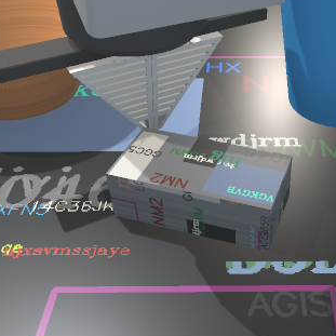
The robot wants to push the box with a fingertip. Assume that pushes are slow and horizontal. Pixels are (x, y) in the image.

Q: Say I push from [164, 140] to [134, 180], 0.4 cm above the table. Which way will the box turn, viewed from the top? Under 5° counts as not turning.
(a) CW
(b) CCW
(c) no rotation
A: b
